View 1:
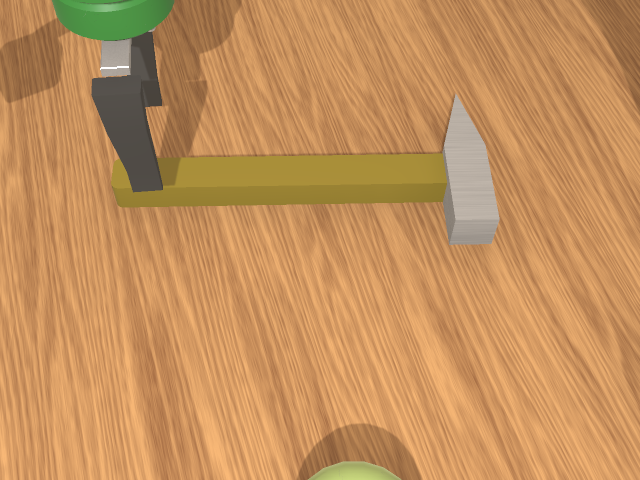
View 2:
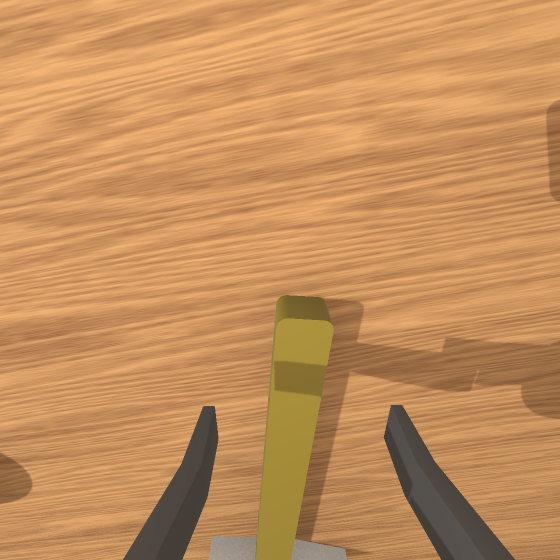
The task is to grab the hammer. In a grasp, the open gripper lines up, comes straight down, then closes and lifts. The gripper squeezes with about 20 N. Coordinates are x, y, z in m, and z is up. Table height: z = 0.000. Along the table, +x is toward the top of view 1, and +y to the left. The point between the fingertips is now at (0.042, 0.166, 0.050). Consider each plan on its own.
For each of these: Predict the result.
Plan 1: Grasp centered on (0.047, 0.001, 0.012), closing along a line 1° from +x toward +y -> It's held firmly, and lifts cleanly.
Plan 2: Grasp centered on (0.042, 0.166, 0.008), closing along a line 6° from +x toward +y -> It swings in the fingers, since they grip too far from its center of mass.
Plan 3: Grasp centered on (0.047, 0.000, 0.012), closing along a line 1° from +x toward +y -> It's held firmly, and lifts cleanly.
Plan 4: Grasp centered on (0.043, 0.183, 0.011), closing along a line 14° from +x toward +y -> It swings in the fingers, since they grip too far from its center of mass.
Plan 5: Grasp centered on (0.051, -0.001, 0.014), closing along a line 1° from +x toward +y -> It's held firmly, and lifts cleanly.
